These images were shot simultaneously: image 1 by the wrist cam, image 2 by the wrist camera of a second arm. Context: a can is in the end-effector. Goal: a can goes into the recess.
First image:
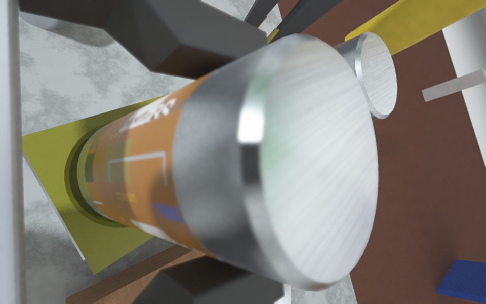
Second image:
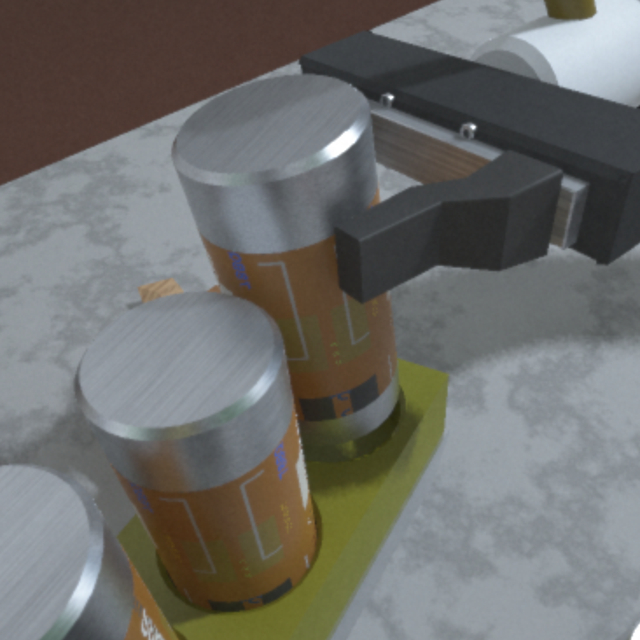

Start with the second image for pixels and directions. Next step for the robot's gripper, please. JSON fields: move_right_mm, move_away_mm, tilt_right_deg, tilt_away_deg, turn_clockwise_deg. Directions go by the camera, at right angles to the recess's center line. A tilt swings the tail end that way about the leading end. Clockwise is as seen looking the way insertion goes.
{"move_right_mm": -0.2, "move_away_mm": 1.8, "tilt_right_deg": 5, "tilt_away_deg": 3, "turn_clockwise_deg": 0}
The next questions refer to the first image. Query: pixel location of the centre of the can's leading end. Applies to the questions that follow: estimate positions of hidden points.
[135, 170]
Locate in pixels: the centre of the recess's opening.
[129, 173]
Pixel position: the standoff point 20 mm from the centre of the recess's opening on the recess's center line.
[140, 173]
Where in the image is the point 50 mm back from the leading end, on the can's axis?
[188, 167]
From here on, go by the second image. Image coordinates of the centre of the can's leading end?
[331, 392]
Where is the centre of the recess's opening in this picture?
[332, 405]
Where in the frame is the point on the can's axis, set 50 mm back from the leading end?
[307, 292]
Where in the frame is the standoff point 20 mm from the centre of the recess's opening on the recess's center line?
[327, 368]
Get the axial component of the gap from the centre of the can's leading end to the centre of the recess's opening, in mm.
9.1 mm
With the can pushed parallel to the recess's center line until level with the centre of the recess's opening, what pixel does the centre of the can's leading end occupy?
[332, 408]
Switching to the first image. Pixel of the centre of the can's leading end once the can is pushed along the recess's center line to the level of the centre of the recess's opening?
[130, 170]
